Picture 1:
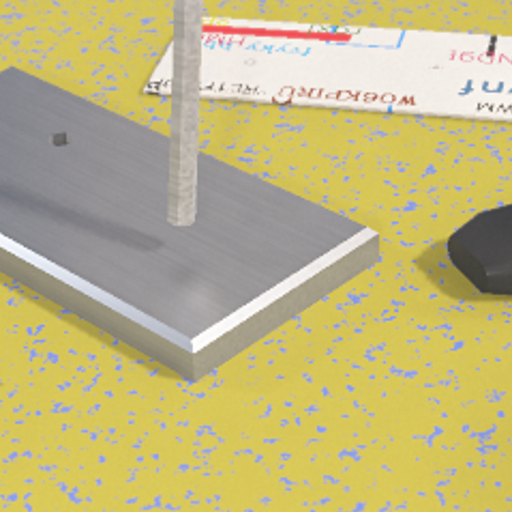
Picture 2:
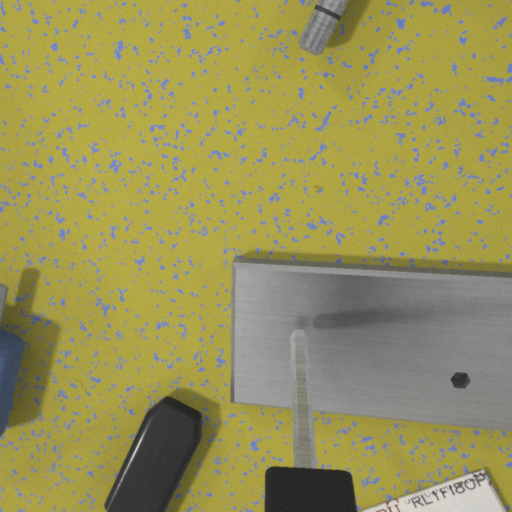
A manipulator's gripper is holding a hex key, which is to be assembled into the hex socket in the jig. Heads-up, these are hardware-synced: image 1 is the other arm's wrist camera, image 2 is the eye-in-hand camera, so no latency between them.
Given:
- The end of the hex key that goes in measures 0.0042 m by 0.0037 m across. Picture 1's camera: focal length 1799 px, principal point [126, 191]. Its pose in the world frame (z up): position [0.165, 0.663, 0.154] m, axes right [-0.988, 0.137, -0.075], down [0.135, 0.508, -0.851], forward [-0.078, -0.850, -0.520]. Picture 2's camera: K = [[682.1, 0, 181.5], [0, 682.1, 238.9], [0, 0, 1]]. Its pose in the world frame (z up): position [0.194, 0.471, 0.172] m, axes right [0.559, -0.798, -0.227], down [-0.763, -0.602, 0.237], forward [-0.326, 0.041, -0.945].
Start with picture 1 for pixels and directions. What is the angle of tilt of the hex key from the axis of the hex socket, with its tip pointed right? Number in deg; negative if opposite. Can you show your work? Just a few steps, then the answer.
Tip at [181, 222]
30 mm back along its center line: [188, 23]
If it were straight, that would be at [168, 40]
The difference has a component of 22.7 px right
At about 7.09 px/mm, that's 22.7 / 7.09 = 3.2 mm
Its rear end leans asin(3.2 / 30) = 6° that way, so its tip points left
=> -6
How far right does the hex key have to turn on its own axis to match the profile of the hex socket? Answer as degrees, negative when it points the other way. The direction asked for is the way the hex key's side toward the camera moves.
0
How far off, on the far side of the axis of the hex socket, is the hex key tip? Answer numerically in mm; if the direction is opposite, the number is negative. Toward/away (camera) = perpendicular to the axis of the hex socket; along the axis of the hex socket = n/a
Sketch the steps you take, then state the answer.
Picture 1: tip at [181, 222], hex socket at [61, 139]
Picture 2: tip at [298, 335], hex socket at [460, 380]
Let g be the gap along the axis, d the offset away from picture 1's camera, and s the offset to the right in picture 1
s ≈ 17.6 mm
In picture 1 it looks -14.1 mm out along the axis: 0.87 g + 0.49 d - 0.02 s = -14.1
In picture 2 it looks -20.2 mm out along the axis: 0.44 g + 0.8 d + 0.41 s = -20.2
Solving: g = 5.1 mm, d = -37.1 mm
=> -37.1
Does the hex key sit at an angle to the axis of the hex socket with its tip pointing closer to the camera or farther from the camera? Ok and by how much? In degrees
Closer, 13°
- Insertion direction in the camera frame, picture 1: [0.08, 0.85, 0.52]
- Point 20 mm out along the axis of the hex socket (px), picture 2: [474, 420]
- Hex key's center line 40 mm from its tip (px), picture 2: [304, 452]
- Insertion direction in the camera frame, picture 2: [0.23, -0.24, 0.94]
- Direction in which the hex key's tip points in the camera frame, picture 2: [0.12, -0.45, 0.88]
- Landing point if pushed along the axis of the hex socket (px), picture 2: [299, 328]
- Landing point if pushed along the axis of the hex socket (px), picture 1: [183, 250]
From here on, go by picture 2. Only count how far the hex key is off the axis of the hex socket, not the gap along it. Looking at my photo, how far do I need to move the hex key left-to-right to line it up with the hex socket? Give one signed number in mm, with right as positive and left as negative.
+37.2 mm
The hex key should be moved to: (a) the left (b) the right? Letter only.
b
